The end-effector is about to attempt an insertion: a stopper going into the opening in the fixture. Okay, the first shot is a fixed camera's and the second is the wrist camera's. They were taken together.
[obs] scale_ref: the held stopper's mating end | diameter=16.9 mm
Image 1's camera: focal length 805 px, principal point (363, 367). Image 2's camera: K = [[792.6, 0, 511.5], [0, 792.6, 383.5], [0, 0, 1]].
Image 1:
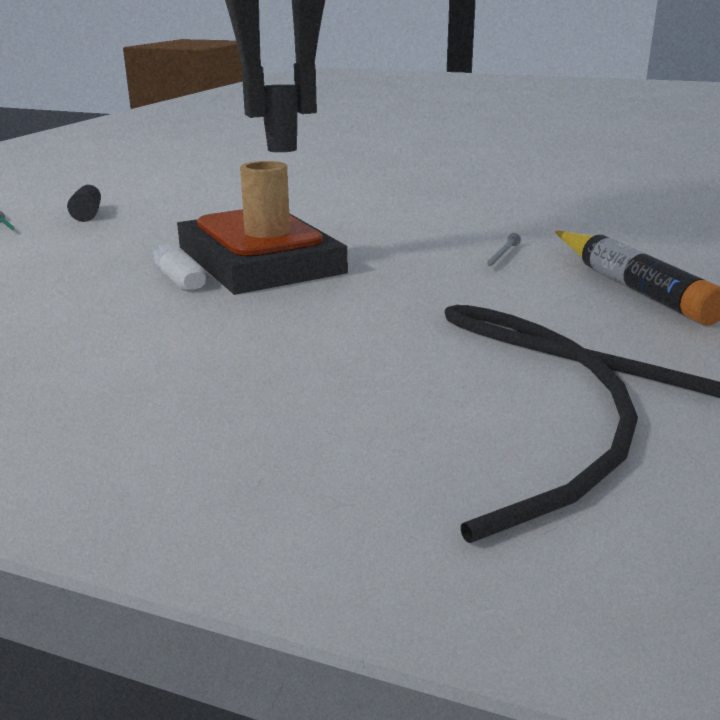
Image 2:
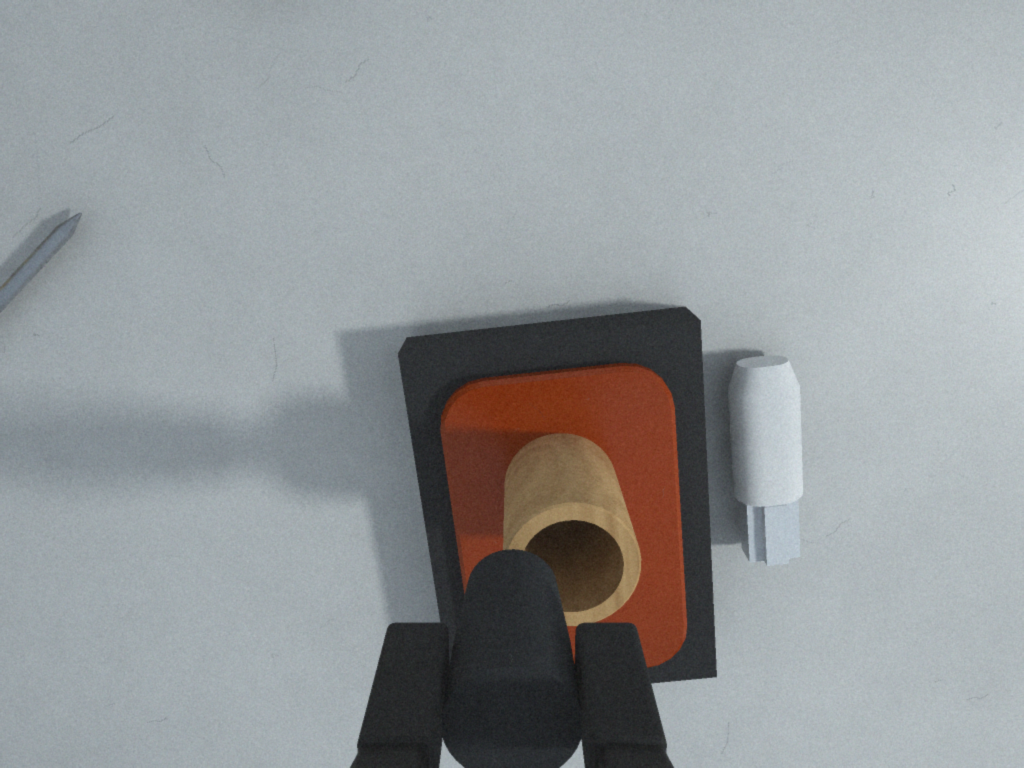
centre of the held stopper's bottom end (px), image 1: (282, 150)
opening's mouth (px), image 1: (263, 165)
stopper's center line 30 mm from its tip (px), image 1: (278, 87)
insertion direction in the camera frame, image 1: [0.00, 0.90, 0.44]
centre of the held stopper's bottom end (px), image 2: (512, 588)
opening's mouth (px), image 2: (572, 567)
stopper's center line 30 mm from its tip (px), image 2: (512, 723)
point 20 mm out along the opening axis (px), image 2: (582, 636)
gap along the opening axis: 6.8 mm
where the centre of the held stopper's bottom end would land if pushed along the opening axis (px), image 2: (512, 567)
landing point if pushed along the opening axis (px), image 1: (283, 163)
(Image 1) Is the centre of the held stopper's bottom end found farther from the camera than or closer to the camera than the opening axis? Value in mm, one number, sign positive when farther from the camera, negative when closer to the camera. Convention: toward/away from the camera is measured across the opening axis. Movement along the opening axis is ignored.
2.9
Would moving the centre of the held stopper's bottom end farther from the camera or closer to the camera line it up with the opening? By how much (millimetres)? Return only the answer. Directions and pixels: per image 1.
closer, 2.9 mm
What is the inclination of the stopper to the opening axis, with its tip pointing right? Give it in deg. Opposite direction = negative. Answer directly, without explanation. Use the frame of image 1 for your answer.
0
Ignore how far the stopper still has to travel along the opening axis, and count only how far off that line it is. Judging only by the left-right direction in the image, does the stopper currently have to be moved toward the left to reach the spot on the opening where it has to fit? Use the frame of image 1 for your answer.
Yes
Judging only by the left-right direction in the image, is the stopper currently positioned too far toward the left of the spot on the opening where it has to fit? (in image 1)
No
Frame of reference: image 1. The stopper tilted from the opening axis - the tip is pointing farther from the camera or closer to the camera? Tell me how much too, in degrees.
closer, 2 degrees
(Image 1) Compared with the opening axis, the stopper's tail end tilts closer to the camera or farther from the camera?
farther
